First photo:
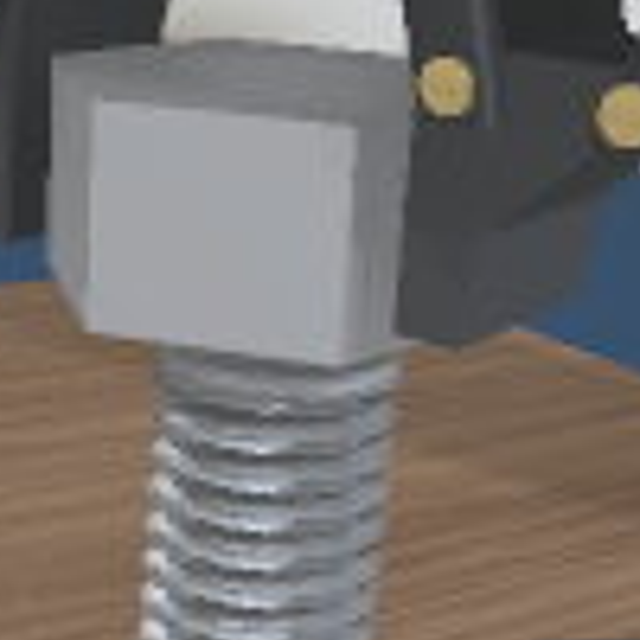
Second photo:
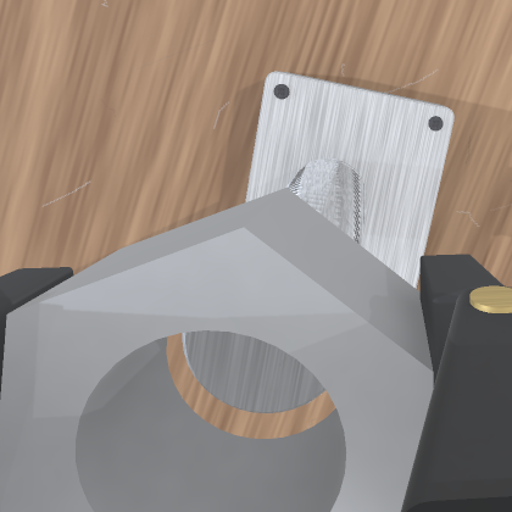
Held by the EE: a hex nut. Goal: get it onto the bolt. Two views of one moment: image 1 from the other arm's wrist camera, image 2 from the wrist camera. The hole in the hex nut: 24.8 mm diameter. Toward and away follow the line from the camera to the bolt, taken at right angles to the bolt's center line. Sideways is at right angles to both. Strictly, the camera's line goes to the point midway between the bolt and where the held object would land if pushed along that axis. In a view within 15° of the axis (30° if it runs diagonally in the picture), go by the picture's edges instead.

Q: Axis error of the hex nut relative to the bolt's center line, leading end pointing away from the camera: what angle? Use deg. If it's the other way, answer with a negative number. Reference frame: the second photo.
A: 2
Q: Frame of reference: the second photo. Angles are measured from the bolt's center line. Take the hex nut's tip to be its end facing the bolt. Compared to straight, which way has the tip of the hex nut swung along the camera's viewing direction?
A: Away from the camera
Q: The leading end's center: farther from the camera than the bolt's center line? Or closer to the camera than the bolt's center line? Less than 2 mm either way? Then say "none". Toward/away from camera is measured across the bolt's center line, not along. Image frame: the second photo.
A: none
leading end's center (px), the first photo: (267, 291)
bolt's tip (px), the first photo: (280, 342)
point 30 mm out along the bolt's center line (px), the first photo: (300, 26)
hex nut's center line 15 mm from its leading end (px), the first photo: (276, 134)
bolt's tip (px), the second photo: (264, 342)
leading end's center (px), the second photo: (263, 352)
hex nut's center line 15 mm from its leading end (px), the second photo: (229, 421)
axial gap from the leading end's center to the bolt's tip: 0.51 cm
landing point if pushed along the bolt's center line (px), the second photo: (271, 333)
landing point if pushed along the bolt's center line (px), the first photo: (264, 343)
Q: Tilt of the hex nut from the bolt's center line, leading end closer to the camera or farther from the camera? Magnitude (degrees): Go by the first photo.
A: 2° farther
